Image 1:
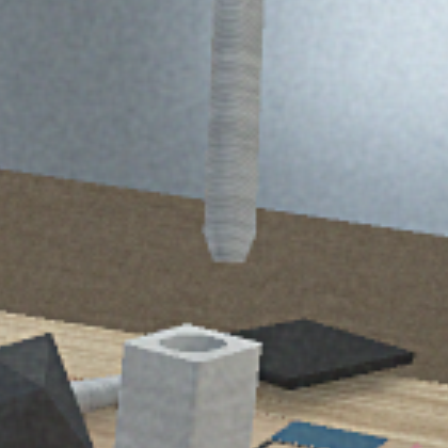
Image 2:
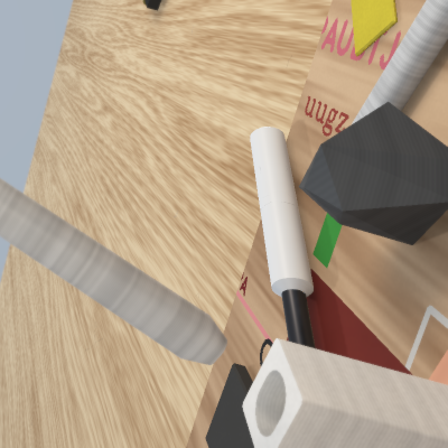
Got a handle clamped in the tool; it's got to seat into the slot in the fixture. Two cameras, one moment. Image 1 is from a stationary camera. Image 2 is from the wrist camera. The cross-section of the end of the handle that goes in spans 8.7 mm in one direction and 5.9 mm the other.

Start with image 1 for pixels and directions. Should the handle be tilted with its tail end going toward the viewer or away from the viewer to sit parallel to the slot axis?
toward
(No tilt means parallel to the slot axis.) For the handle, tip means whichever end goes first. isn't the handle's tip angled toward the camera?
yes
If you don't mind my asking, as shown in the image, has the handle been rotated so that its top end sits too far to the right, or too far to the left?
Its top end sits 3° too far to the left.
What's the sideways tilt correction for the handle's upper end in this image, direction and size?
Right, 3°
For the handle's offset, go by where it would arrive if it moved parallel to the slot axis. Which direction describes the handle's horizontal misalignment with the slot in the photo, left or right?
Right
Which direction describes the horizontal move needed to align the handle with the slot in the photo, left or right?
Left
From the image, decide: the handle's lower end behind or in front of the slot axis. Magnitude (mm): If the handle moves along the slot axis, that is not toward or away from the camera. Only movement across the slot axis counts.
5.9 mm behind
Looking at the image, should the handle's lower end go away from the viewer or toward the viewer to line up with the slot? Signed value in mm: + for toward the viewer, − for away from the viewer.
5.9
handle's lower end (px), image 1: [228, 261]
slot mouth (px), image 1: [193, 343]
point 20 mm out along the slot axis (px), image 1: [207, 205]
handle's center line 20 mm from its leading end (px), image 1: [233, 125]
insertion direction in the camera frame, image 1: [-0.11, 0.98, 0.14]
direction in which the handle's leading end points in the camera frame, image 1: [-0.02, 0.98, -0.18]
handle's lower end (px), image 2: [217, 351]
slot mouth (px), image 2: [270, 403]
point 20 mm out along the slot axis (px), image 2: [147, 368]
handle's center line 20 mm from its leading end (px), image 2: [107, 278]
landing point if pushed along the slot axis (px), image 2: [286, 371]
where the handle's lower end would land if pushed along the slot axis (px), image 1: [220, 335]
